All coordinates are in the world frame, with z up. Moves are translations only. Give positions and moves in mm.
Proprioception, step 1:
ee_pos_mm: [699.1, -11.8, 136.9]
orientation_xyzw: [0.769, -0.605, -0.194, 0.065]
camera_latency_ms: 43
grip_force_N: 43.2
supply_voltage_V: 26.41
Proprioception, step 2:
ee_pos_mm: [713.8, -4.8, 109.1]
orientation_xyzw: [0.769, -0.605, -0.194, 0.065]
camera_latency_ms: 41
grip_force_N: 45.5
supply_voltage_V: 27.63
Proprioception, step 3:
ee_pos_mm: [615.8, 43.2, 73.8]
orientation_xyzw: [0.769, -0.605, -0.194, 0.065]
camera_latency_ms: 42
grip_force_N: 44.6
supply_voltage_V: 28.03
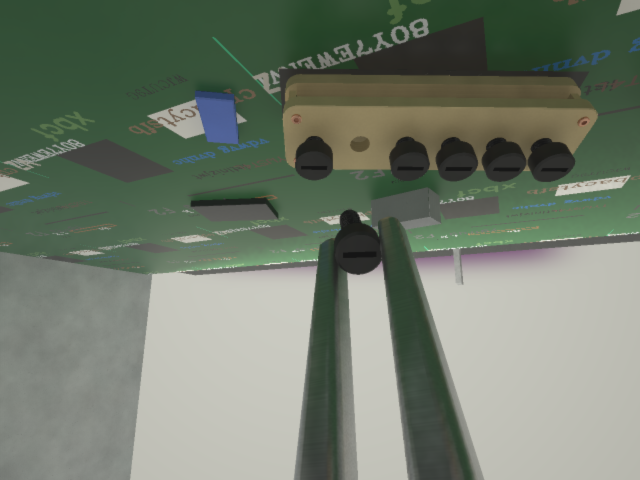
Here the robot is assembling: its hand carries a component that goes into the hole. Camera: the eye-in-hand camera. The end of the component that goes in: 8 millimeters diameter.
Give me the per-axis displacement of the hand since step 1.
[-83.3, 55.0, -63.1]
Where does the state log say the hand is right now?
[615.8, 43.2, 73.8]
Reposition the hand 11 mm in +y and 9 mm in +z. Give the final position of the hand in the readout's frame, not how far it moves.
[615.8, 54.2, 82.8]
